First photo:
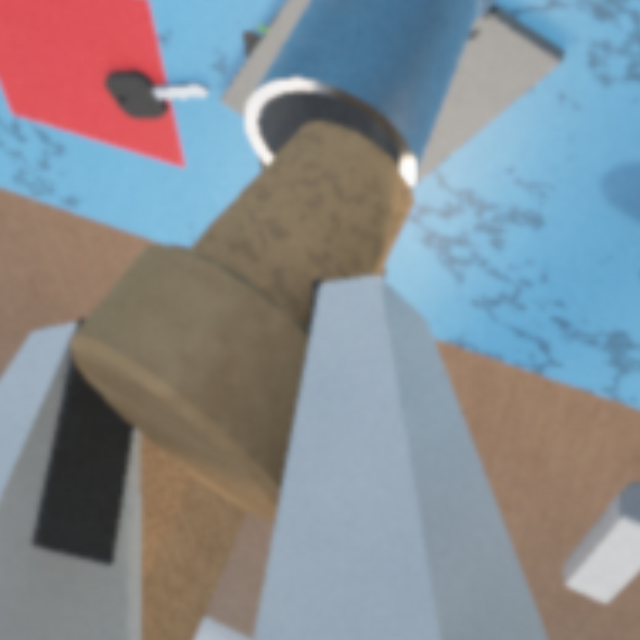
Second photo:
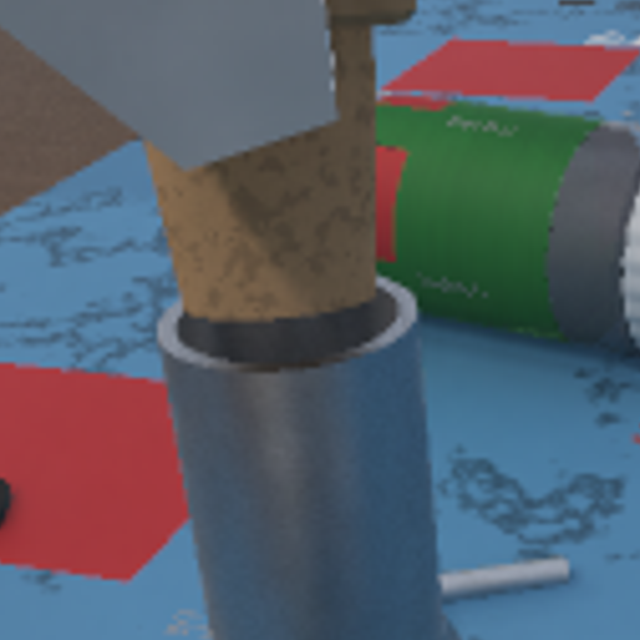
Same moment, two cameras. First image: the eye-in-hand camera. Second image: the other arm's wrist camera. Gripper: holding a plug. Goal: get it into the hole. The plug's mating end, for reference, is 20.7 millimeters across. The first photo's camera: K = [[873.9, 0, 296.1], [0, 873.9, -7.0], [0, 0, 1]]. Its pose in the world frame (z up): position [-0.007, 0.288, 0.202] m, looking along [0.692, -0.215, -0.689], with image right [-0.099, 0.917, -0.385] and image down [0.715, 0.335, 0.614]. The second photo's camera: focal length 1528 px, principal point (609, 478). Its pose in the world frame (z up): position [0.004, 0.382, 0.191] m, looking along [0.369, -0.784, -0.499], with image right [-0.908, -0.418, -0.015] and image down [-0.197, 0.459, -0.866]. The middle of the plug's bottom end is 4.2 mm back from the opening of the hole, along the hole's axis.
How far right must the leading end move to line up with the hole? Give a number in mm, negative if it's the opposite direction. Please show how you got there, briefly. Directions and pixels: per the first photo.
Leading end at (354, 170), hole at (327, 146)
Gap along the axis ≈ 4.2 mm
Pushed straight in, it lands at (365, 146)
Its miss has a component of 33.8 px right
Scale that way ≈ 7.58 px/mm
Offset = 33.8 / 7.58 = 4.5 mm
So: -4.5
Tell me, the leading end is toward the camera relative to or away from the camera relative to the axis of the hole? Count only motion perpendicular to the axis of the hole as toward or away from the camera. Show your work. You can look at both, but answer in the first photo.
The first photo: leading end at (354, 170), hole at (327, 146)
The second photo: leading end at (281, 300), hole at (288, 316)
Let g be the gap along the axis, d the offset away from the first photo's camera, and s the offset to the right in the first photo
s ≈ 4.5 mm
In the first photo it looks 1.1 mm out along the axis: 0.81 g + 0.59 d - 0.01 s = 1.1
In the second photo it looks -0.5 mm across the axis (right is positive): -0.7 d - 0.71 s = -0.5
Solving: g = 4.2 mm, d = -3.8 mm
So: Toward
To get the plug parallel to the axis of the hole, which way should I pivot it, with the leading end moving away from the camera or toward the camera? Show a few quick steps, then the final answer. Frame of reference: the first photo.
If it were straight, the plug would be seen about 55° from end-on
It's seen about 63° from end-on
Its tail end leans 63 - 55 = 8° away from the camera, so its leading end points toward the camera
So: Away
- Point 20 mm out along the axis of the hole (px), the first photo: (266, 270)
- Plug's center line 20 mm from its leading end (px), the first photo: (265, 298)
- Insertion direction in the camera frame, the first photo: [0.39, -0.61, 0.69]
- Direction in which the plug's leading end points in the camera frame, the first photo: [0.55, -0.63, 0.55]
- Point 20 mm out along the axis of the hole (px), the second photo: (261, 111)
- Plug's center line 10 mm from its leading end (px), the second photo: (268, 189)
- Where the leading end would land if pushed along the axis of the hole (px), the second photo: (286, 341)
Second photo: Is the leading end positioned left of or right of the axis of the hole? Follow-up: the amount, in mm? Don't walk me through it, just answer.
Left, 0.5 mm
